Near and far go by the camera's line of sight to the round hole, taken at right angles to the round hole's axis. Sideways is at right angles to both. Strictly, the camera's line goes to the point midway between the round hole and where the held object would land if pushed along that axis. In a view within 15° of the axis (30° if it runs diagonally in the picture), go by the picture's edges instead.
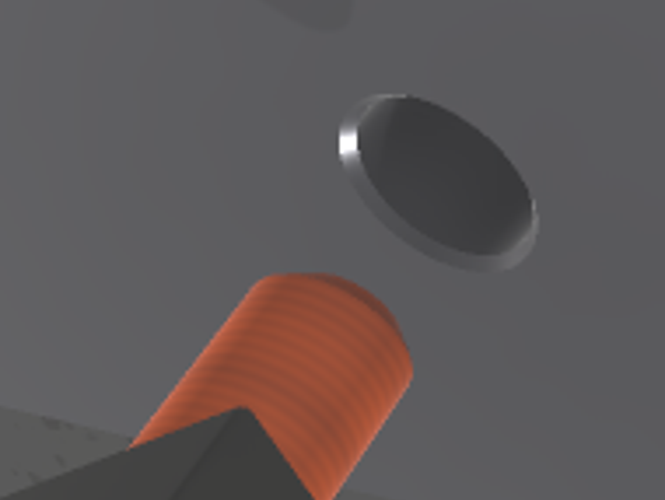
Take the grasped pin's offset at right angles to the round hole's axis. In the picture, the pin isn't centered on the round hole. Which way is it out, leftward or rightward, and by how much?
Rightward, 0.7 mm
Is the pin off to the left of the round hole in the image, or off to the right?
It's off to the right.
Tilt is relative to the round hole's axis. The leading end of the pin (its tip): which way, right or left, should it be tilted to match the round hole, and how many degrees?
Right, 5°
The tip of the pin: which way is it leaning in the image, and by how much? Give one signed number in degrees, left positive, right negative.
5°
